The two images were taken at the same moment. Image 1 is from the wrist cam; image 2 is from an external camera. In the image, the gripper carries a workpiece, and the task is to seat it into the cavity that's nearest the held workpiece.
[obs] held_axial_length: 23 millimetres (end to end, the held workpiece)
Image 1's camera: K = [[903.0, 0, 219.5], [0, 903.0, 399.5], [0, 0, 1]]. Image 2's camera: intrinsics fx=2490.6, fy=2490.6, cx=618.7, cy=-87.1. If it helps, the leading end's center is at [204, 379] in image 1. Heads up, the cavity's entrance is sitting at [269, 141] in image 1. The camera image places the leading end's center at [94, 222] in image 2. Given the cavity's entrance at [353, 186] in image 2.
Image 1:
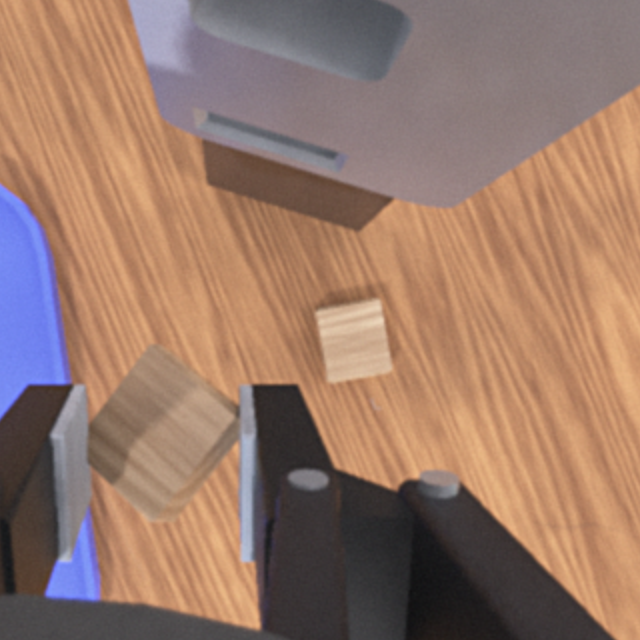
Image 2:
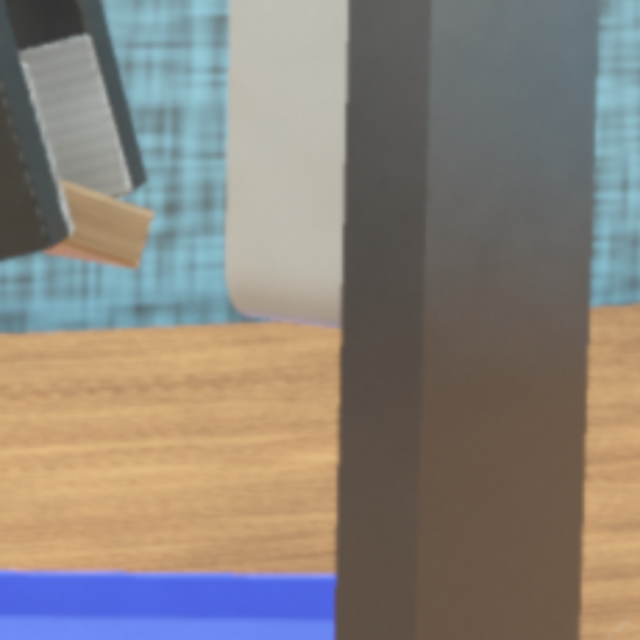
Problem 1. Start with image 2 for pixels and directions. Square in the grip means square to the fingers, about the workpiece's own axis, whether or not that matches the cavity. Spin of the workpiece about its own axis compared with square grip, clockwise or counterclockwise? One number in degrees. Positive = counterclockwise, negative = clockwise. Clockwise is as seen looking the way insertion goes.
+26
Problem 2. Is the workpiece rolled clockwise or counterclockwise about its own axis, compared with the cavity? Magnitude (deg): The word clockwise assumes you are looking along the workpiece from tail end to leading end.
counterclockwise, 23°
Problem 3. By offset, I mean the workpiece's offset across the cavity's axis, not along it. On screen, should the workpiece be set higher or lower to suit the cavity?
higher
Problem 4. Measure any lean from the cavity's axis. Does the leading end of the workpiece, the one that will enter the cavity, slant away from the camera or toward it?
toward
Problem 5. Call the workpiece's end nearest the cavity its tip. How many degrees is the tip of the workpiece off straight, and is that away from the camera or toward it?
21°, toward the camera
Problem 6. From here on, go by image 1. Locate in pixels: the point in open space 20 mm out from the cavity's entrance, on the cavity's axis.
[230, 268]
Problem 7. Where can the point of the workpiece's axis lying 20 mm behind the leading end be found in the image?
[130, 475]
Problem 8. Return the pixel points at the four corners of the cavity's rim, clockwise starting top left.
[202, 112], [339, 154], [331, 168], [203, 128]
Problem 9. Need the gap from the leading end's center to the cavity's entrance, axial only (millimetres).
37.5 mm
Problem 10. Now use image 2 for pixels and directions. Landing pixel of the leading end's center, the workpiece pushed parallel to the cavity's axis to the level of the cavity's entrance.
[347, 254]
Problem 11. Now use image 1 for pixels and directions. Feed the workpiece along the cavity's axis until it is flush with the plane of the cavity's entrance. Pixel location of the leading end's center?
[272, 155]
